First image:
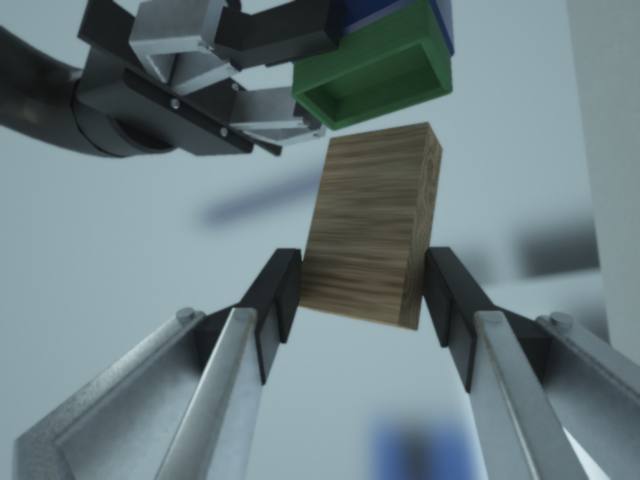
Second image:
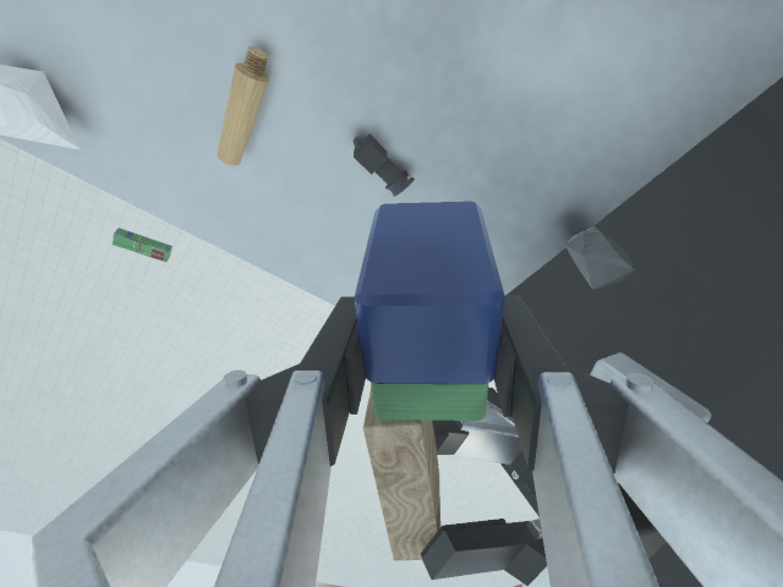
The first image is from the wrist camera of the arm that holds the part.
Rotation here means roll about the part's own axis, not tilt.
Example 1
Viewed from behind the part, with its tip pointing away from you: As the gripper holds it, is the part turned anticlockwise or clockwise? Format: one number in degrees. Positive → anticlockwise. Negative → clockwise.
27
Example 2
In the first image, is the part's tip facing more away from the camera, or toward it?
Away
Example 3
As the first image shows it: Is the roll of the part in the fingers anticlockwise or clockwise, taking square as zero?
Anticlockwise
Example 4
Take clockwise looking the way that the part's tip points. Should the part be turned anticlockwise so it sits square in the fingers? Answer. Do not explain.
No
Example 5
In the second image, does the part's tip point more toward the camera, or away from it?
Toward
